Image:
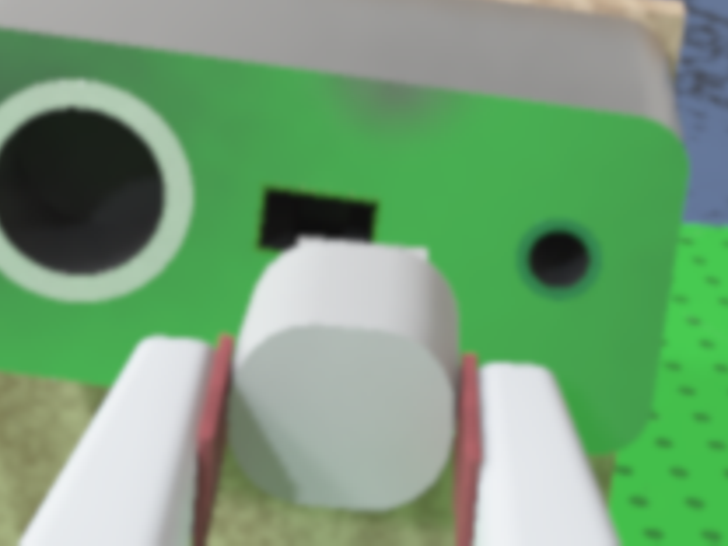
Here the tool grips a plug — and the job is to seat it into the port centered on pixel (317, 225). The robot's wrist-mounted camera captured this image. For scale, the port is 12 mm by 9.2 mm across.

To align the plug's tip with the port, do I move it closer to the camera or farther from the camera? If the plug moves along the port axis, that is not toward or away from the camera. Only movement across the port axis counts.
farther

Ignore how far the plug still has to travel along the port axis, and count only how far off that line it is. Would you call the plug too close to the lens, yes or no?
Yes
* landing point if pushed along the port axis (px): (381, 168)

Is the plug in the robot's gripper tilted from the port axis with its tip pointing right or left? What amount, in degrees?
0°

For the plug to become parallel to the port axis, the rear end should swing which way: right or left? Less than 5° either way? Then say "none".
none
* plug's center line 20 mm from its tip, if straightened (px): (342, 382)
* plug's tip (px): (361, 279)
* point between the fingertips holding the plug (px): (344, 398)

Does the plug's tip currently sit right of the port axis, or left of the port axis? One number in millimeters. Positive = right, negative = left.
5

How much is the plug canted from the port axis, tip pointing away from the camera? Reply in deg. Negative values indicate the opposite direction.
10

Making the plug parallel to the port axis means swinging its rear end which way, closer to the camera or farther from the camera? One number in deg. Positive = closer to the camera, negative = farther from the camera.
-10
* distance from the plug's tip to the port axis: 9 mm
